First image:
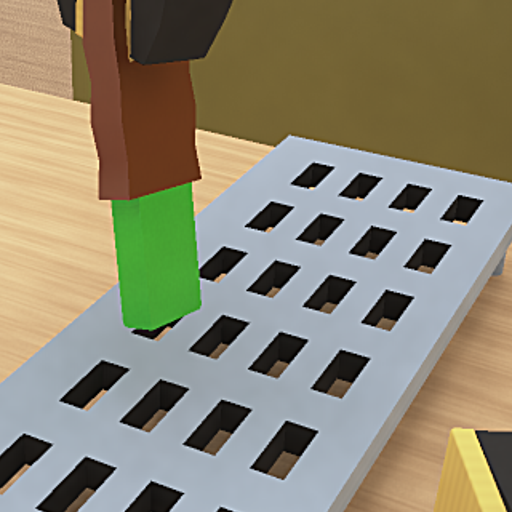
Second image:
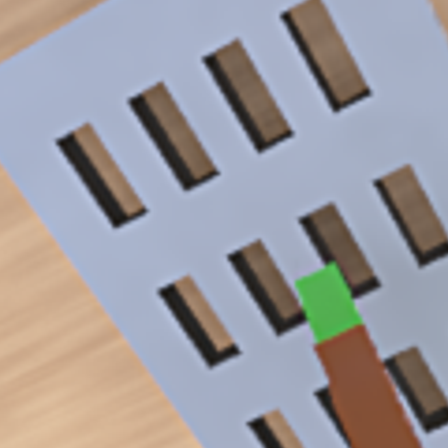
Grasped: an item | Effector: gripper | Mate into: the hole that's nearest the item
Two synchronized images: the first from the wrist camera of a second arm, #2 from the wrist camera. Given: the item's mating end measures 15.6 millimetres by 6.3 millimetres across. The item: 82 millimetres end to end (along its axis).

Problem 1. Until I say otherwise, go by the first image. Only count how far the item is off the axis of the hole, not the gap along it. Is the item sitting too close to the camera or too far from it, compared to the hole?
Too far
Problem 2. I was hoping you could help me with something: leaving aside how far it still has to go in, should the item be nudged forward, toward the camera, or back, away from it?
forward
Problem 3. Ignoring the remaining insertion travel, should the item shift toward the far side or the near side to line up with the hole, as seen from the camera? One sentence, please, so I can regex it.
It should shift toward the near side.
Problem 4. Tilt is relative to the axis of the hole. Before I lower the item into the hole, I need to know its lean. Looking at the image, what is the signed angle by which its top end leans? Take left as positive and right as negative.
5.6°
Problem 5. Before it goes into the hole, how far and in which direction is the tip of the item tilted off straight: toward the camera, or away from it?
17.2° toward the camera
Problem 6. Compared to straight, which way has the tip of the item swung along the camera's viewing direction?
Toward the camera
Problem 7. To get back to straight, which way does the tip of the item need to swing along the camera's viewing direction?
Away from the camera
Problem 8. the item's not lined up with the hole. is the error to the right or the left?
to the right
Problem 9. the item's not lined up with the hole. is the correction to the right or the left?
to the left
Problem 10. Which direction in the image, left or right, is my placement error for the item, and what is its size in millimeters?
Right, 1.4 mm
